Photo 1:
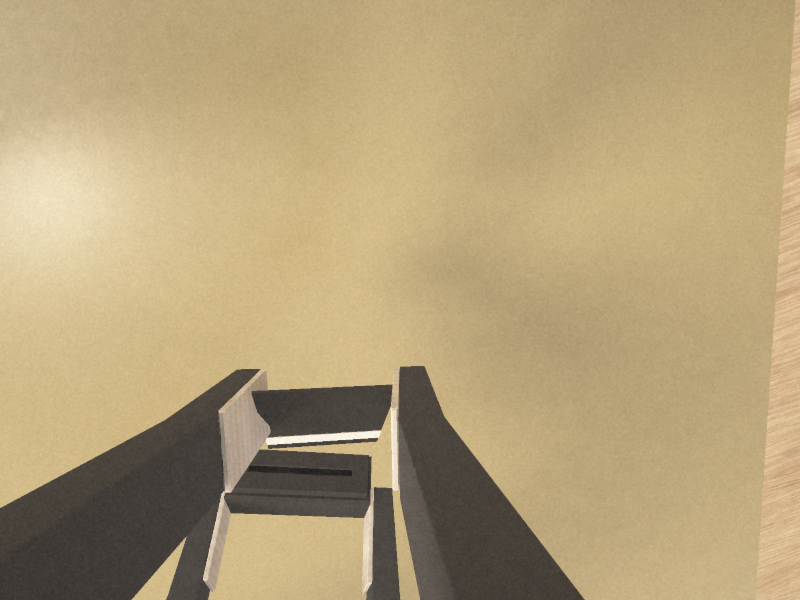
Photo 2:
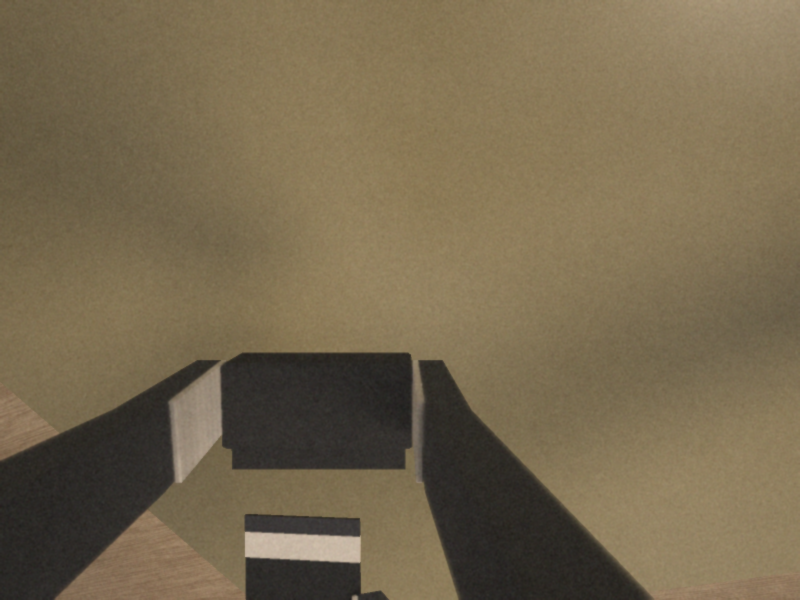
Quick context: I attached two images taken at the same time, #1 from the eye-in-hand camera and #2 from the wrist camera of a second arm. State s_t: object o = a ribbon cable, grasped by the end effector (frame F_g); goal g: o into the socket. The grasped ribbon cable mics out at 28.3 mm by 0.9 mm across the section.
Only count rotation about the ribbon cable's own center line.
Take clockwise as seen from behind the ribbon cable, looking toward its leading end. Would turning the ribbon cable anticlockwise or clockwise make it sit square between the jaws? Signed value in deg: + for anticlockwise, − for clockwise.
-5.6
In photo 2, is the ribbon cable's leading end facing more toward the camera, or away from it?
Toward
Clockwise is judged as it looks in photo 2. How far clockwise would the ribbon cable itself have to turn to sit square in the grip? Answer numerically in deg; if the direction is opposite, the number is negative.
-5.6
